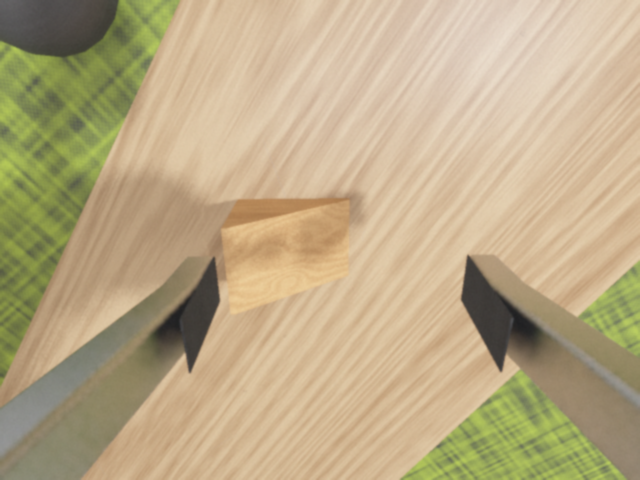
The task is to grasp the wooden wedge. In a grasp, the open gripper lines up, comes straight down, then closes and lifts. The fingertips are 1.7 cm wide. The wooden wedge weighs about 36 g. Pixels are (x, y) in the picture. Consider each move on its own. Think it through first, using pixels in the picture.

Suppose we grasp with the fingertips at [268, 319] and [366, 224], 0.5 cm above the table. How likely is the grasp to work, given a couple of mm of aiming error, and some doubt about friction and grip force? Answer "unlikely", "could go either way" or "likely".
Way in: clear.
The fingers overlap it by 1.9 cm from their tips.
They meet a corner or a slope.
That's too steep for friction to hold.
Answer: unlikely

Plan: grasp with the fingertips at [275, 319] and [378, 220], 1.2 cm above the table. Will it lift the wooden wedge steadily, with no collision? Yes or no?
Way in: clear.
The fingers overlap it by 1.2 cm from their tips.
They meet a corner or a slope.
That's too steep for friction to hold.
Answer: No
